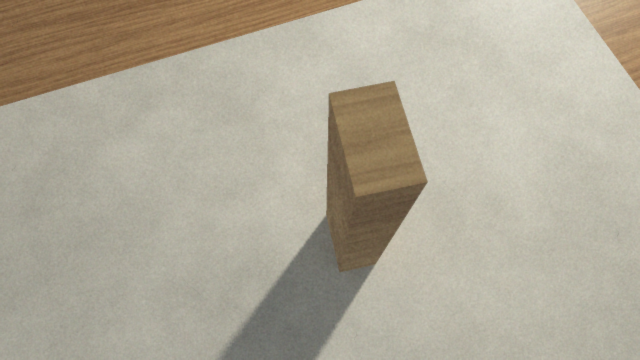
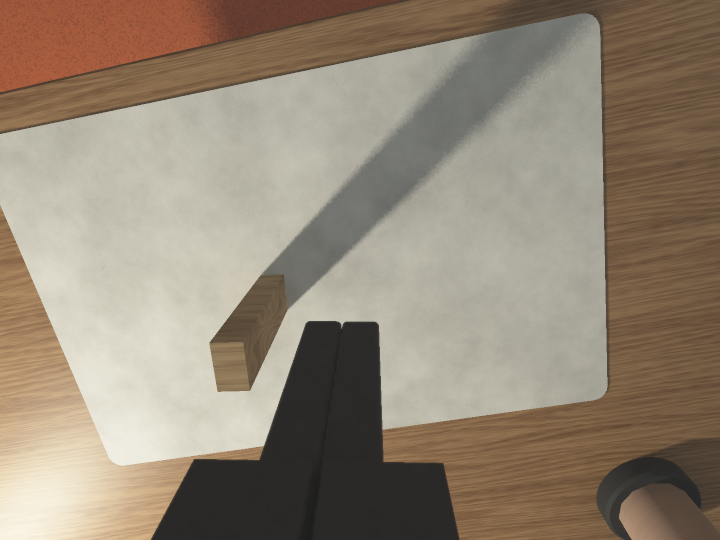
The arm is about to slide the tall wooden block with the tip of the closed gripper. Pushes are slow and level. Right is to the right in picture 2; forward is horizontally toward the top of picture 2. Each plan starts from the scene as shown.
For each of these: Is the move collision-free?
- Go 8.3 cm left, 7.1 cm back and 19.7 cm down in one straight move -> No.
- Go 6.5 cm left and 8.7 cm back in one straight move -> Yes.
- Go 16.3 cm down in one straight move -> Yes.
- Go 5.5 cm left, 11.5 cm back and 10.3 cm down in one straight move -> Yes.
